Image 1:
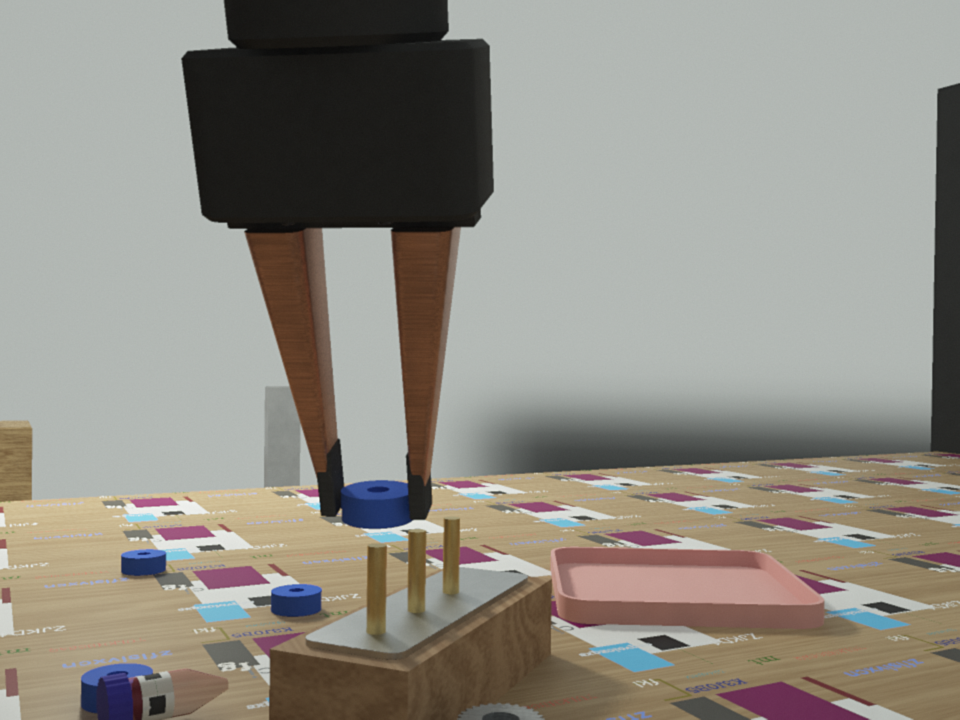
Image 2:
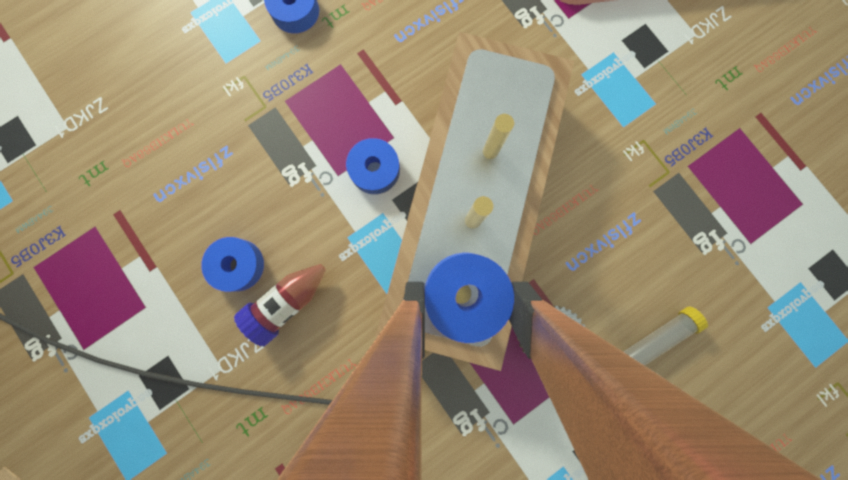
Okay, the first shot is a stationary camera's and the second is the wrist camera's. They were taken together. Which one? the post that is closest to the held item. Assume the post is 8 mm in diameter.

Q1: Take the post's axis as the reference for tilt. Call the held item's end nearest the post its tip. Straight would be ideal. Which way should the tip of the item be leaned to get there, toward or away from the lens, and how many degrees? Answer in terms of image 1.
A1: Toward the lens, 7°
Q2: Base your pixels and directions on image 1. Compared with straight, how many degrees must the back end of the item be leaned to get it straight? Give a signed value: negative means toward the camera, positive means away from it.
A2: +7°
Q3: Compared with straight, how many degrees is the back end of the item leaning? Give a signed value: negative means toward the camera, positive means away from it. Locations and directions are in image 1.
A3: -7°
